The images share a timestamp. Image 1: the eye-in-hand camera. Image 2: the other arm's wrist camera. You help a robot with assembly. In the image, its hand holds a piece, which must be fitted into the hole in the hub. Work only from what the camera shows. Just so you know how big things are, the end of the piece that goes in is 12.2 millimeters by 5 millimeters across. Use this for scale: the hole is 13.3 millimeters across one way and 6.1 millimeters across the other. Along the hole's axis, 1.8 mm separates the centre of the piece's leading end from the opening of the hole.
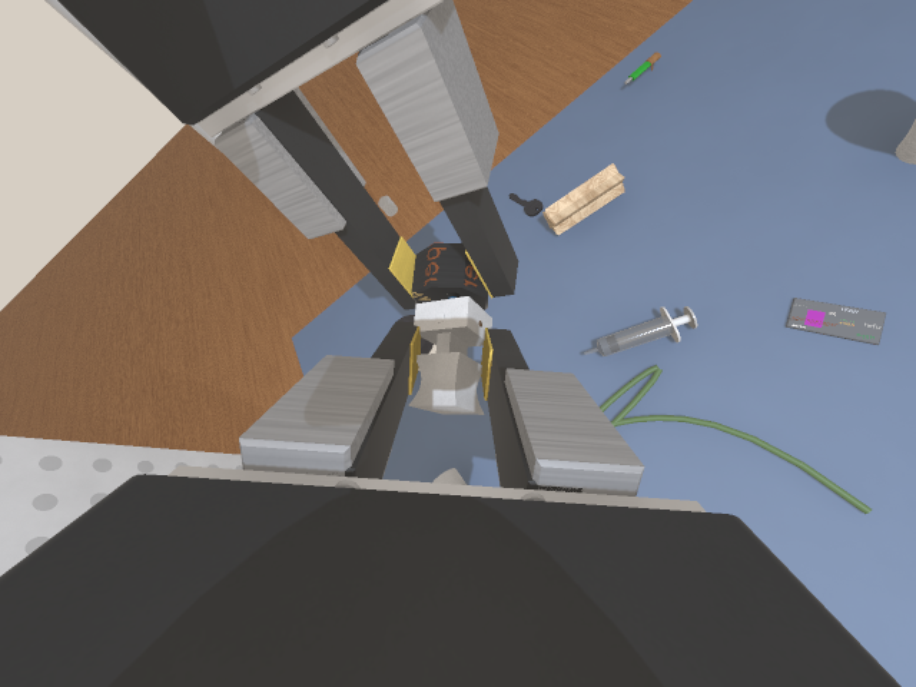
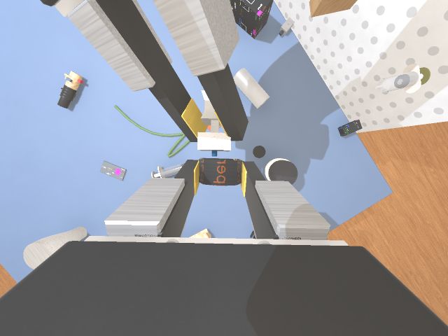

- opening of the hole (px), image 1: (456, 298)
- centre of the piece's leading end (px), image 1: (456, 301)
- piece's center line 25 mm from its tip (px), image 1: (452, 347)
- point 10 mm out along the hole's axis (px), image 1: (455, 316)
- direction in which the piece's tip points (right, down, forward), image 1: [0.07, -0.95, 0.29]
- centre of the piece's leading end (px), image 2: (214, 156)
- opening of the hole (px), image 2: (214, 158)
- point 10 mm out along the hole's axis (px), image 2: (214, 147)
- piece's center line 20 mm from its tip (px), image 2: (214, 135)
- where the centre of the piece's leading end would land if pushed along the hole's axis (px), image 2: (214, 158)
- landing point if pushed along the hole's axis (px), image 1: (456, 297)
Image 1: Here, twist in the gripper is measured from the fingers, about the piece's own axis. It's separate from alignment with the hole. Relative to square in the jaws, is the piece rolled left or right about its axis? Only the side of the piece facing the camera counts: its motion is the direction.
left
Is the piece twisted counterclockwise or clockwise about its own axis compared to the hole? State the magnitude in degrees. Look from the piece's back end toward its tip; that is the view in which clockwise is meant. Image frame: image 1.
Can't tell exactly from this view: somewhere between 25.0° clockwise and 4.0° counterclockwise. I'd look again from closer, or from another side.
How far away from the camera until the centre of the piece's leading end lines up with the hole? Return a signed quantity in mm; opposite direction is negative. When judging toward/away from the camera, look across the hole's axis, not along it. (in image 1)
1
